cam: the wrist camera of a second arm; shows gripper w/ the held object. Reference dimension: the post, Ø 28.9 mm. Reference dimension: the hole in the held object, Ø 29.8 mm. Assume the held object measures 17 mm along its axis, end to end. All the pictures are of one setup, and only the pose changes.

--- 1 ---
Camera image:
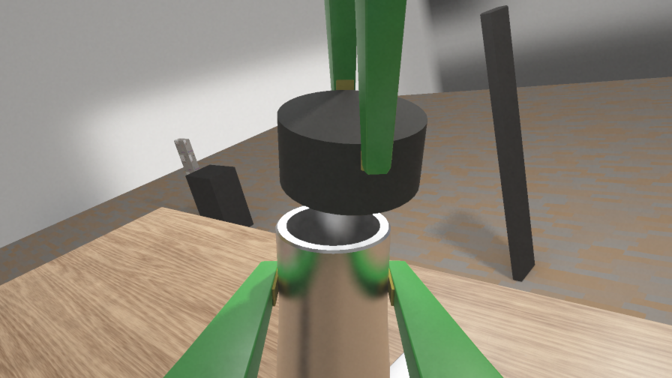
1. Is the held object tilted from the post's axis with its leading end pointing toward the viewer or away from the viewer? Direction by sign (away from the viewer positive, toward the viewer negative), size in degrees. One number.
9

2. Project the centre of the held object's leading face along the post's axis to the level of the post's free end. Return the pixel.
(348, 223)

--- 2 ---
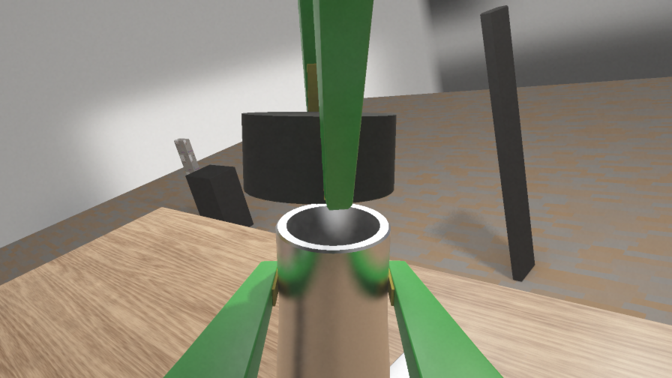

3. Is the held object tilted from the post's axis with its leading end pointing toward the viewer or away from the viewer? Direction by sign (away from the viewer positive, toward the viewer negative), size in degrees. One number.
-10

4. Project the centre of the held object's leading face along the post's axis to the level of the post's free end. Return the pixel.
(319, 238)

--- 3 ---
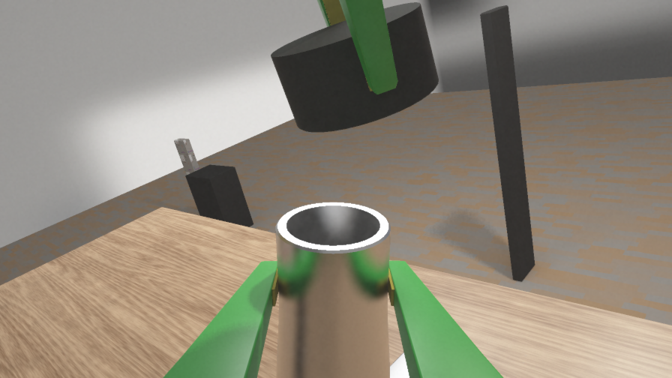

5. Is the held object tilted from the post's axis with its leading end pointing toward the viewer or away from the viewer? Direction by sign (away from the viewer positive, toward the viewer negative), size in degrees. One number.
4

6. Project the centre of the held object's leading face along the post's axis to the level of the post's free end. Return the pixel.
(363, 222)

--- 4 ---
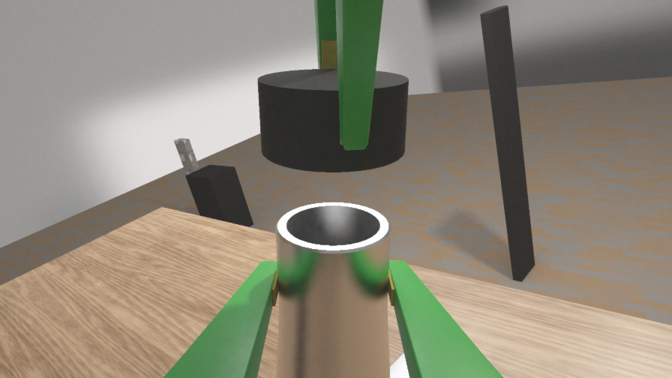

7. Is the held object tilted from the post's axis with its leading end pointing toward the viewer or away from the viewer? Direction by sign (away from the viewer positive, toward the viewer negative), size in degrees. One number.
0

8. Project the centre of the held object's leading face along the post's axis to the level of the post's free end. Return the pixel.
(333, 223)

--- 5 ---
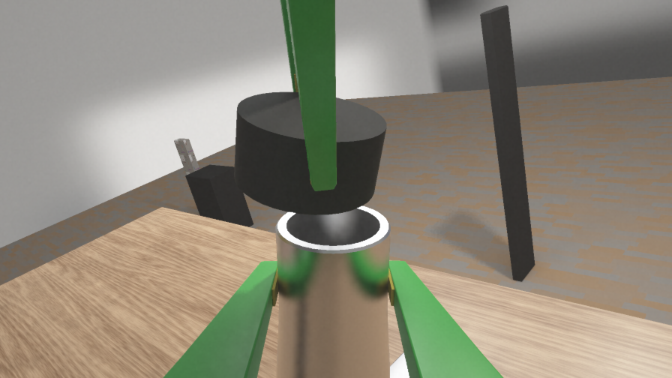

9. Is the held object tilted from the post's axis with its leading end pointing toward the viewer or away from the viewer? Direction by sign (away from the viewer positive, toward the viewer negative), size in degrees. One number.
6

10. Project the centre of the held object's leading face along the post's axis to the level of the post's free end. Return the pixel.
(306, 225)

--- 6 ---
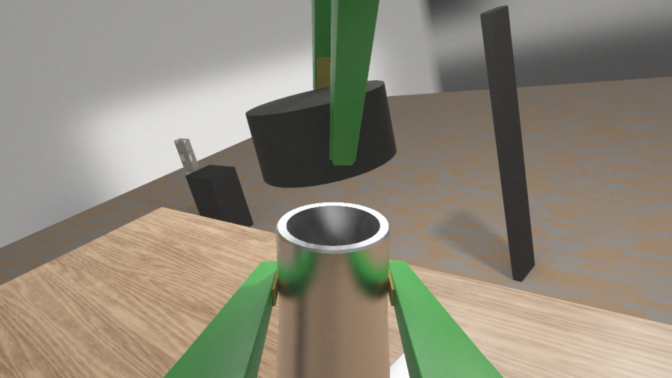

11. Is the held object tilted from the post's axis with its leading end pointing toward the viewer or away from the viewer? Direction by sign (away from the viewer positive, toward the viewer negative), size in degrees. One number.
-3

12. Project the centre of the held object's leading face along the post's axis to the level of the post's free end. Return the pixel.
(330, 217)

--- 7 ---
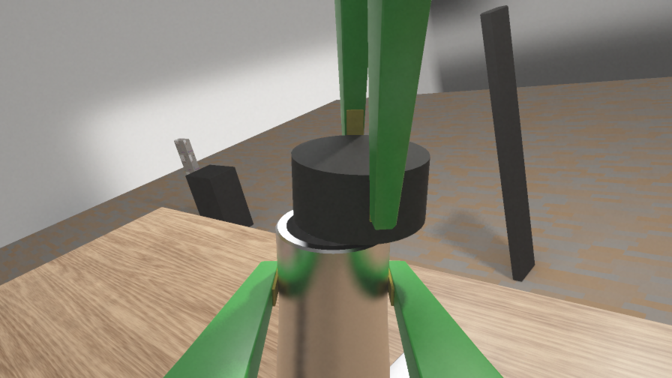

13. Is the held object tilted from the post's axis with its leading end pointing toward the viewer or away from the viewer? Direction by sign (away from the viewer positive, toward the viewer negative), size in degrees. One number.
0

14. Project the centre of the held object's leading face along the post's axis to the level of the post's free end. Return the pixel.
(358, 219)

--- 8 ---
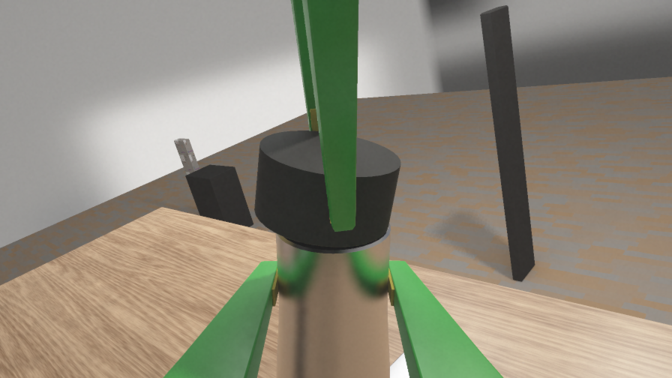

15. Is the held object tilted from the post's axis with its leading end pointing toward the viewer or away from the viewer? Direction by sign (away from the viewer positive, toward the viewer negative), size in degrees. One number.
1

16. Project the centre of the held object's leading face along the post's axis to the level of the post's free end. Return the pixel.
(322, 222)
